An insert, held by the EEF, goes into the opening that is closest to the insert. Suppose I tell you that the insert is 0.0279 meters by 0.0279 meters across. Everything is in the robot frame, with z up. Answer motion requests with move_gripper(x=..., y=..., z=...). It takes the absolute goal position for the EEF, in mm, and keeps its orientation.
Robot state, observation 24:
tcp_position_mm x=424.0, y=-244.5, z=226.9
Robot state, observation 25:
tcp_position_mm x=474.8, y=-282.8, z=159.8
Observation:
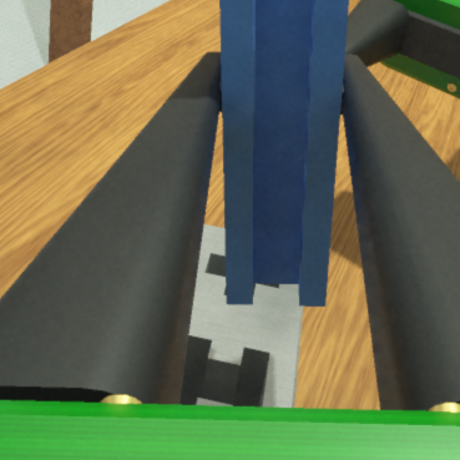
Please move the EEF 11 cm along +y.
move_gripper(x=474.8, y=-172.8, z=159.8)
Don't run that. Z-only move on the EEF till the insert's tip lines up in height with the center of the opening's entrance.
move_gripper(x=474.8, y=-282.8, z=112.3)
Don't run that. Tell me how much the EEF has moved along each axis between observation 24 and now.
x=50.8, y=-38.3, z=-67.1
